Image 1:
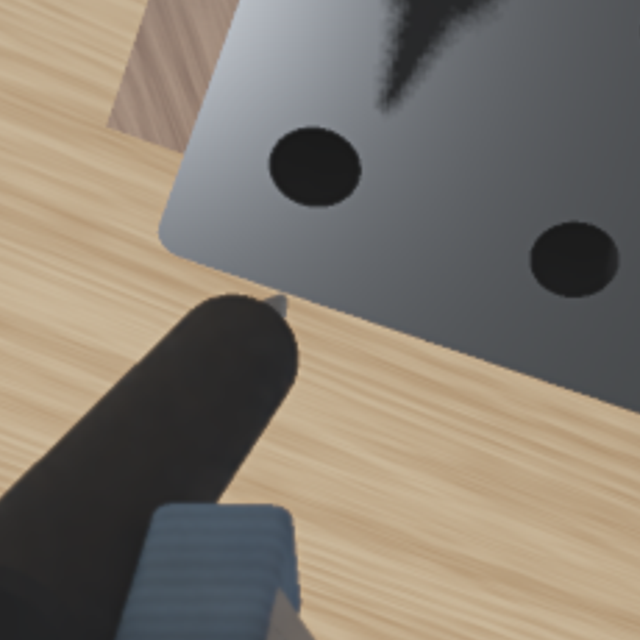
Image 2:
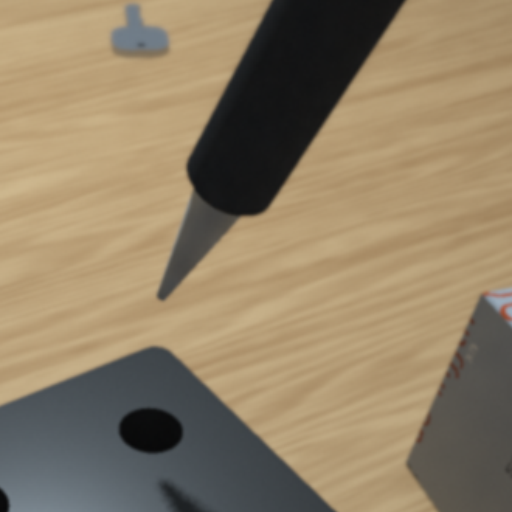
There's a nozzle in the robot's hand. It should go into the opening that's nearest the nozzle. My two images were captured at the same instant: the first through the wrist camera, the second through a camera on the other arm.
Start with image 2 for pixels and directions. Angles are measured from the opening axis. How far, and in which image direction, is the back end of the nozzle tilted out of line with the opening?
18° to the right
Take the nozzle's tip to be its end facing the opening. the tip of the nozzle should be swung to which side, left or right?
right
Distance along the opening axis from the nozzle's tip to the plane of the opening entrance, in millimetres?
31 mm
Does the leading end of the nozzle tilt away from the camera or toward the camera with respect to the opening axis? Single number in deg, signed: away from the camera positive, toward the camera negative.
8
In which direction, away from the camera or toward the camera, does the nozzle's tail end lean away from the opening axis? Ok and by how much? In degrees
Toward, 8°
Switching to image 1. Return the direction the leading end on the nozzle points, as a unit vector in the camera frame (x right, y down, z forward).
[0.03, -0.14, 0.99]
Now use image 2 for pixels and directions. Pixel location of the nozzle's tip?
x=161, y=296
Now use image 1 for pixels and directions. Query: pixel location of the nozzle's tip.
x=280, y=301
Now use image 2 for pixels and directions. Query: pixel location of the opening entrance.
x=150, y=430
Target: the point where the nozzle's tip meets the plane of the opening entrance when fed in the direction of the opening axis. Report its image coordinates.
x=146, y=426
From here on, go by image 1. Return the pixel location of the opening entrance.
x=315, y=167
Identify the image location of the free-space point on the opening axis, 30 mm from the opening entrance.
x=283, y=290
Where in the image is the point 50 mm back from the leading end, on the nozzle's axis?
x=174, y=431
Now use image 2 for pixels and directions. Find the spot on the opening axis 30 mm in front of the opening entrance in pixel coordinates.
x=165, y=303
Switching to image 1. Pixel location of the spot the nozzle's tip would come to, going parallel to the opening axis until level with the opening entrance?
x=312, y=175
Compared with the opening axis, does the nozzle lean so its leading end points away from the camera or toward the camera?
Away
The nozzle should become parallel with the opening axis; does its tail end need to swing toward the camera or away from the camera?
Away
